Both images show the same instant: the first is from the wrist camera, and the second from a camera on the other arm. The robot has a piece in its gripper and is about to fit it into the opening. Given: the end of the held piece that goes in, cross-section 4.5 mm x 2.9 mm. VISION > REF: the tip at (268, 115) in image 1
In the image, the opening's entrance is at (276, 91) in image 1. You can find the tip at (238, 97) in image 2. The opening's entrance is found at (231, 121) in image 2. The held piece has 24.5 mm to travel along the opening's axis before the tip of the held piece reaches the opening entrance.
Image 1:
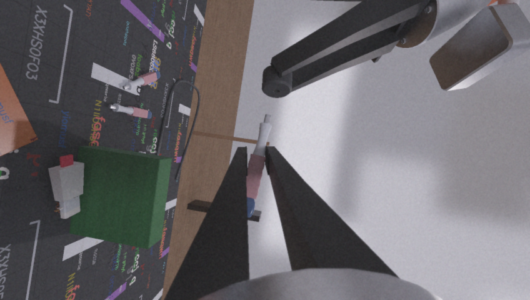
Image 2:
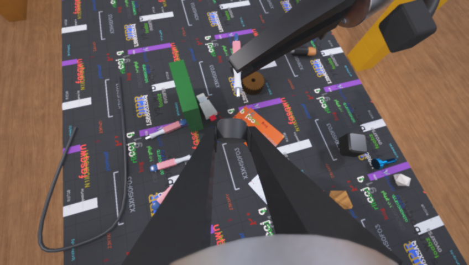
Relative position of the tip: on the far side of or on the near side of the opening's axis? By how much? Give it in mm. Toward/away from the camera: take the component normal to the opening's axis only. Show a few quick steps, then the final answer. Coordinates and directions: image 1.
Image 1: tip at (268, 115), opening at (276, 91)
Image 2: tip at (238, 97), opening at (231, 121)
Let g be the gap along the axis, d the offset away from image 1's camera, and s the offset to the right in image 1
s ≈ -5.6 mm
In image 1 it looks 17.6 mm out along the axis: 0.84 g + 0.55 d + 0.01 s = 17.6
In image 2 it looks 5.0 mm across the axis (right is positive): -1.0 d + 0.01 s = 5.0
Solving: g = 24.3 mm, d = -5.1 mm
Answer: 5.1 mm to the near side
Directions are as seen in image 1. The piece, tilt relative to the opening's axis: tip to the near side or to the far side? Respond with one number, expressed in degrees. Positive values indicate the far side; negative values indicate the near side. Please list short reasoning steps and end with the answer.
If it were straight, the piece would be seen about 63° from end-on
It's seen about 66° from end-on
Its tail end leans 66 - 63 = 3° to the far side, so its tip points to the near side
Answer: -3
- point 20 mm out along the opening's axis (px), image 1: (275, 113)
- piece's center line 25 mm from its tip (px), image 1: (260, 146)
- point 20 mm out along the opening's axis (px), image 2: (232, 99)
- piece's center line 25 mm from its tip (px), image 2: (237, 74)
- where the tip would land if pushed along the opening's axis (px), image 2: (237, 123)
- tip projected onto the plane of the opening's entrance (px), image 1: (269, 87)
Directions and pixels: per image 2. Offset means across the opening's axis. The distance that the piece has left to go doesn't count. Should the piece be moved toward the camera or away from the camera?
toward the camera
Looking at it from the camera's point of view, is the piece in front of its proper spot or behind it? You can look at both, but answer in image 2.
behind
